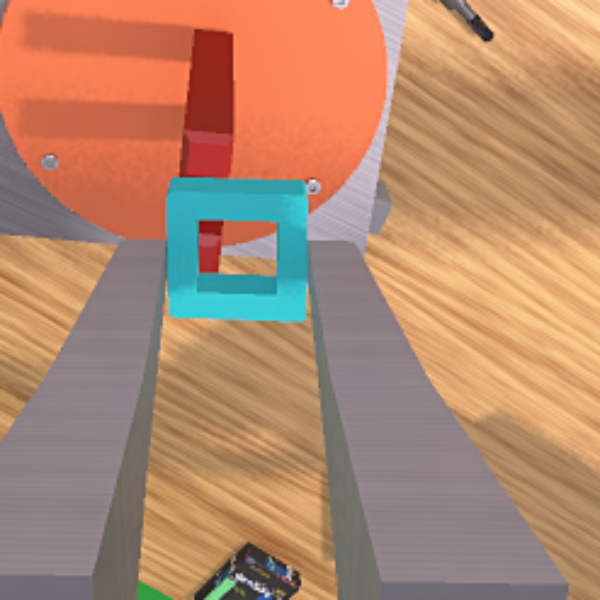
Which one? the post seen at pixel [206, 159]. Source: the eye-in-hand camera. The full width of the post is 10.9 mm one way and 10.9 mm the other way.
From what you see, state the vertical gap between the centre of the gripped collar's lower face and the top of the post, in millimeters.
36.2 mm
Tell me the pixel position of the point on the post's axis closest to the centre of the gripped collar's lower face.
(199, 299)
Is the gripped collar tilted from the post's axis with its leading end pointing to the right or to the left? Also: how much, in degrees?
right, 3°
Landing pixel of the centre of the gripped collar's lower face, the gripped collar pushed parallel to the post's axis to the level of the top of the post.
(235, 112)
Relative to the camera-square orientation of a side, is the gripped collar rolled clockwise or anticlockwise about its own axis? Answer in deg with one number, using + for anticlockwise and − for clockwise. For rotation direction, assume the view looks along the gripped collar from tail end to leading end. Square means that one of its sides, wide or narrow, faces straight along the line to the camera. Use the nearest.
2
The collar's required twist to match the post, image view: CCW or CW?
CW
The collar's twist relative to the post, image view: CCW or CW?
CCW
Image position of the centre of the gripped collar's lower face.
(237, 239)
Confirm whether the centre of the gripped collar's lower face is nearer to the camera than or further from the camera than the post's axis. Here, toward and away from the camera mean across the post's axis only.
nearer
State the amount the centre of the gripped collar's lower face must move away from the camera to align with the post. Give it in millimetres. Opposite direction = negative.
11.3
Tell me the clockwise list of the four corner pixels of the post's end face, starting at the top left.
(190, 142), (226, 145), (222, 177), (186, 174)
